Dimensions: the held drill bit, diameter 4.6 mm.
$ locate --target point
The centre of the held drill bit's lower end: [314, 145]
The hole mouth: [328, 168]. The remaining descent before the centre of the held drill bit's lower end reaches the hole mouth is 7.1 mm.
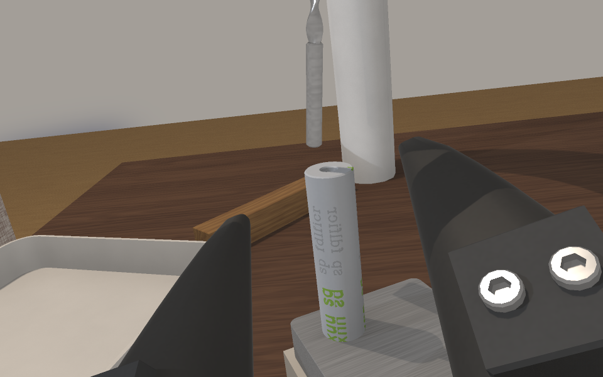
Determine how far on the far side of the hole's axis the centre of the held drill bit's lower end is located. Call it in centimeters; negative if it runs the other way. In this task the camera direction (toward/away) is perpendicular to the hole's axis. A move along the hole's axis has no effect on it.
+0.2
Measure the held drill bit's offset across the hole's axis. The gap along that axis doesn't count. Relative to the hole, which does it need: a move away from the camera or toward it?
toward
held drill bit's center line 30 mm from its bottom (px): [314, 40]
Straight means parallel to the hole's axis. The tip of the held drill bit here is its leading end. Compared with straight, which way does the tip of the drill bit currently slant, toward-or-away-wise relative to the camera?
Away from the camera
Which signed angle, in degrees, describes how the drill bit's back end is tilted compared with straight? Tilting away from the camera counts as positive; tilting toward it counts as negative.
-7°
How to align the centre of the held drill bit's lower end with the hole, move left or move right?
right
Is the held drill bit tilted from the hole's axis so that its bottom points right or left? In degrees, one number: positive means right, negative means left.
-6
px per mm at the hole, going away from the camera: 1.1
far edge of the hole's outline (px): [328, 166]
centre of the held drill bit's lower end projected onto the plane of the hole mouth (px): [316, 167]
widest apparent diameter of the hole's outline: 17 px
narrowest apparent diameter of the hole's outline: 5 px
